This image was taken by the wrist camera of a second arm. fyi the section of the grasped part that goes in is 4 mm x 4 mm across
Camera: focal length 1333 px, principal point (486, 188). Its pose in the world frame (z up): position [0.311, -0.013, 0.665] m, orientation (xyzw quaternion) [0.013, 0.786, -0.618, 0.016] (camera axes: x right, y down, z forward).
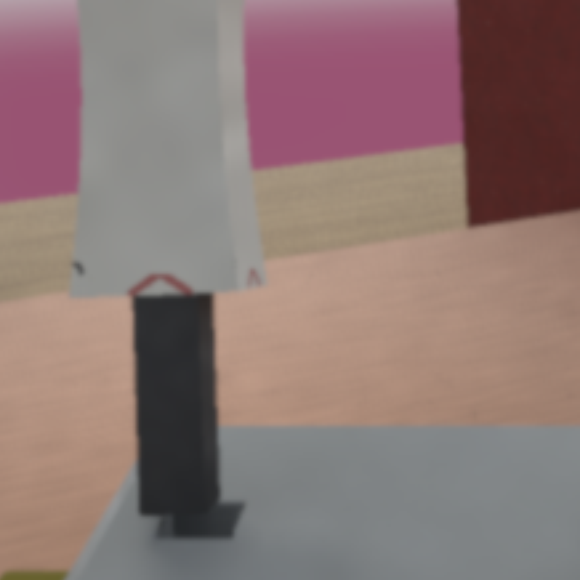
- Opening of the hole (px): (200, 519)
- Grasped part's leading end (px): (180, 508)
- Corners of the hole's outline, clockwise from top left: (171, 502), (244, 502), (230, 537), (154, 537)
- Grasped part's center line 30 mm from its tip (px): (164, 16)
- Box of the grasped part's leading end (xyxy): [138, 500, 220, 516]
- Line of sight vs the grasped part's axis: 79.3°
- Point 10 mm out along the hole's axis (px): (191, 364)
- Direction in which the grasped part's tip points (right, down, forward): [0.04, 1.00, -0.03]
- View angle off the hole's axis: 63.1°
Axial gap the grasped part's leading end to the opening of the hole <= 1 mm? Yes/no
Yes
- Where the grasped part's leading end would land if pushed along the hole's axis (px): (181, 519)
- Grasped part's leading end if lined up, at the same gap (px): (199, 508)
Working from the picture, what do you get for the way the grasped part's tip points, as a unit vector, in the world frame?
[0.00, 0.27, -0.96]
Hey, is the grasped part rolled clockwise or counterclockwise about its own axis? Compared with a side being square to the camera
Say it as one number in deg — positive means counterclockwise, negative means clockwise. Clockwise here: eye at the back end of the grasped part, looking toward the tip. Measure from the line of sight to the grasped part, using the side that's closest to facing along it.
-14.8
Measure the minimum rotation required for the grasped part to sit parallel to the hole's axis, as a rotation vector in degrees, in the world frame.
[-16, -2, -1]
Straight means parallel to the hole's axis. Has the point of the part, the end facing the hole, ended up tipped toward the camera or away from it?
Toward the camera
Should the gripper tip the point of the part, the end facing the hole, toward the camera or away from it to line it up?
Away from it
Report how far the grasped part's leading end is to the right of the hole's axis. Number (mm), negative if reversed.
-1.1
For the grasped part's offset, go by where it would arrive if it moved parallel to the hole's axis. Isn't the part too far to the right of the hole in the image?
No
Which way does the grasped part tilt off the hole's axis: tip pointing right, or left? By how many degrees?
Left, 1.3°
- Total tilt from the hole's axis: 15.8°
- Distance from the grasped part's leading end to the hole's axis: 1.1 mm
